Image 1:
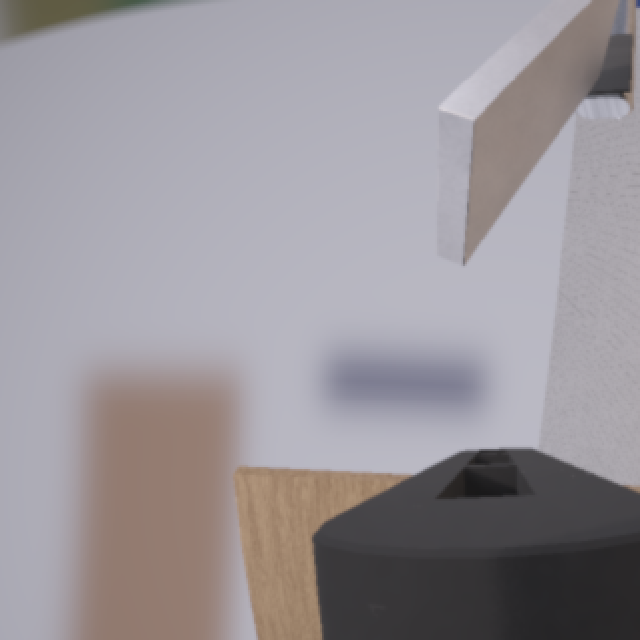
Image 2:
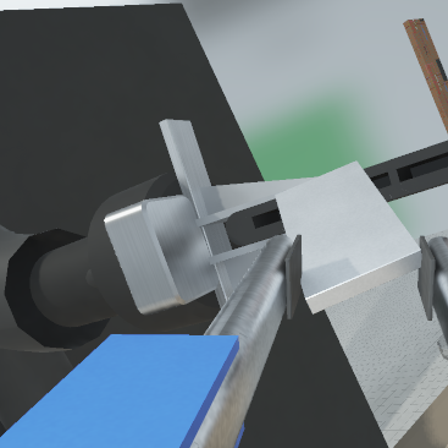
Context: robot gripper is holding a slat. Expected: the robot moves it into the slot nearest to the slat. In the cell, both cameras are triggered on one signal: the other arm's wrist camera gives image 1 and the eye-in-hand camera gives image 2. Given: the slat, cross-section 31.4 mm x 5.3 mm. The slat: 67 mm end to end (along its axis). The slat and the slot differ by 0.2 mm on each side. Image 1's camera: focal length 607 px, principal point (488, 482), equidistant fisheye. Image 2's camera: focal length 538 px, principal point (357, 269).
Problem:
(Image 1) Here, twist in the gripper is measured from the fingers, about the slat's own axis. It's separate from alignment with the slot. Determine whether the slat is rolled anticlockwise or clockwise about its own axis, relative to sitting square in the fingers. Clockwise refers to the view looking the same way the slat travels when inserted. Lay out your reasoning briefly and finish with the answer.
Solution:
Across its tip, its midline runs from (436, 190) to (468, 202)
Square in the fingers, that would run from (437, 195) to (468, 198)
So it's rolled about 19° anticlockwise
Final answer: Anticlockwise
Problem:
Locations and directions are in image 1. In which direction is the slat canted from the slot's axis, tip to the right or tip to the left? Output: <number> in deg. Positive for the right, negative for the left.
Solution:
-29
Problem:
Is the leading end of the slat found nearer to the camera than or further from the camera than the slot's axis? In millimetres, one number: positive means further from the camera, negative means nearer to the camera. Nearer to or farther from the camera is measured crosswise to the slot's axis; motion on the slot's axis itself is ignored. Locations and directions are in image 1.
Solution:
0.1
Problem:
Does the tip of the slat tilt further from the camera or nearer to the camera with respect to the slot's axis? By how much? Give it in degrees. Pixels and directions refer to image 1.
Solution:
Nearer, 25°
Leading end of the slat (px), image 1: (452, 196)
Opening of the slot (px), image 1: (491, 458)
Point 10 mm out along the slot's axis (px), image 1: (488, 387)
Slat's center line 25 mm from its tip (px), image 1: (522, 111)
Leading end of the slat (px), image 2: (318, 184)
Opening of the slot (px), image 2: (355, 189)
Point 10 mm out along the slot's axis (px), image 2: (347, 190)
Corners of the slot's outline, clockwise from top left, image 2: (320, 194), (387, 171), (391, 185), (323, 206)
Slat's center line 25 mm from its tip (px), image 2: (332, 212)
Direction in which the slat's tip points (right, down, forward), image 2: [-0.24, -0.50, 0.83]
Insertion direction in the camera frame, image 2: [0.30, -0.18, 0.93]
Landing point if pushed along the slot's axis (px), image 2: (352, 180)
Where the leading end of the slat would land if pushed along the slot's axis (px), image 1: (463, 460)
